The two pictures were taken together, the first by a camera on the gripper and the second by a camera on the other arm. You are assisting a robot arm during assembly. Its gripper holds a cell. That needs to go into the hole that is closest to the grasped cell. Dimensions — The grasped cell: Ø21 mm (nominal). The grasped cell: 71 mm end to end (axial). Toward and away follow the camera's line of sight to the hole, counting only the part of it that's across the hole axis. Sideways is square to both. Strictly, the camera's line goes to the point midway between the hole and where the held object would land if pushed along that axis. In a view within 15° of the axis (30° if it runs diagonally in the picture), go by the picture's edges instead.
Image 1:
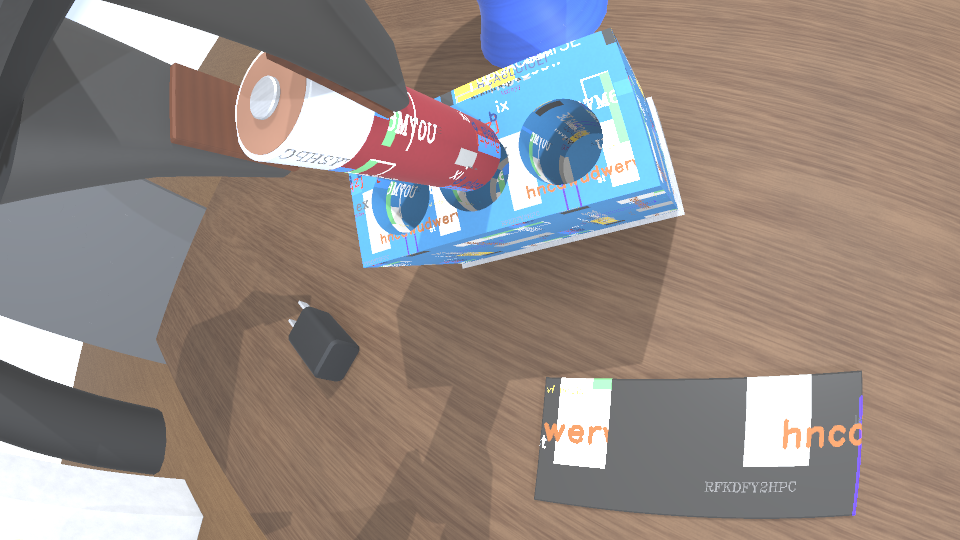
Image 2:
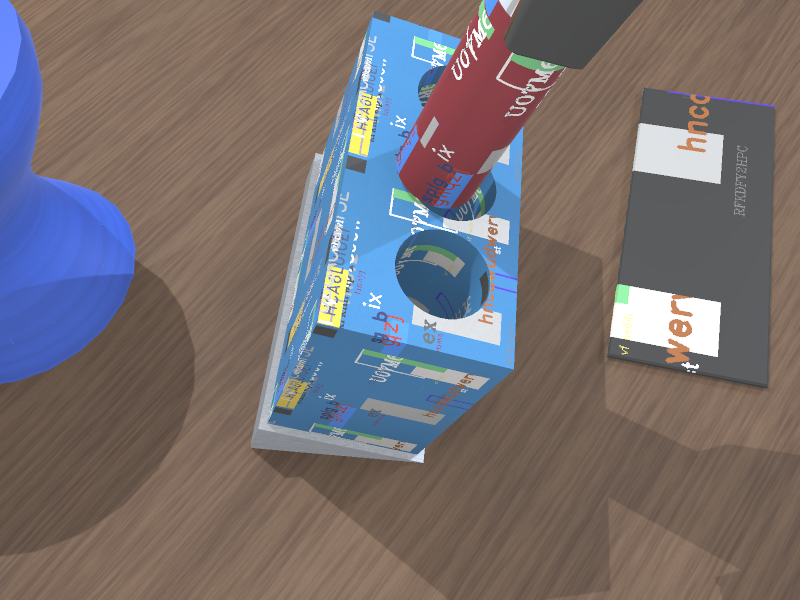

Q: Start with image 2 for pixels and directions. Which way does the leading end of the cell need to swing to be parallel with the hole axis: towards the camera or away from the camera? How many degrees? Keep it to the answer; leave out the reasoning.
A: Away, 3 degrees
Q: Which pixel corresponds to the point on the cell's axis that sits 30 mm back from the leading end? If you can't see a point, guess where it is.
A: (488, 90)
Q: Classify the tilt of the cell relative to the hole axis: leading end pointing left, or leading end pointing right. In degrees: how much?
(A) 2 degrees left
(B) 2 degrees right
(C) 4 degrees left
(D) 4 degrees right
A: A
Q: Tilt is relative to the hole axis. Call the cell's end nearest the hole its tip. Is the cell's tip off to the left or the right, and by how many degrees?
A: The left, 2°
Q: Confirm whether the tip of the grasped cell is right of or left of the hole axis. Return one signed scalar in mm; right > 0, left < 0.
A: -4.4
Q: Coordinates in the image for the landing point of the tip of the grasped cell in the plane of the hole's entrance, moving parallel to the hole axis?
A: (434, 175)
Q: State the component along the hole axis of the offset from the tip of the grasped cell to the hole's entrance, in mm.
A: 0.7 mm
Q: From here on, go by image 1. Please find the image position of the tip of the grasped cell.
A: (467, 155)
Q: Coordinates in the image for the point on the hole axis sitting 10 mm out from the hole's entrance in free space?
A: (453, 165)
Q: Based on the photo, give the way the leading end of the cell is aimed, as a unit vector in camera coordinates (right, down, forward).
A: [0.44, -0.07, 0.89]
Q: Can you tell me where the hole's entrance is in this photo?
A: (471, 170)
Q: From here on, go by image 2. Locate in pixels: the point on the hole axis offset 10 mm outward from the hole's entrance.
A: (467, 156)
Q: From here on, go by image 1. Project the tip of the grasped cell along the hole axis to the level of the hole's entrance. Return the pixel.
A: (468, 155)
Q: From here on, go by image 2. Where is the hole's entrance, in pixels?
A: (452, 180)
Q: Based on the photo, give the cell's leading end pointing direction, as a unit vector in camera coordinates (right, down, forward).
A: [-0.34, 0.46, 0.82]
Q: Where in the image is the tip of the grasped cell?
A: (435, 173)
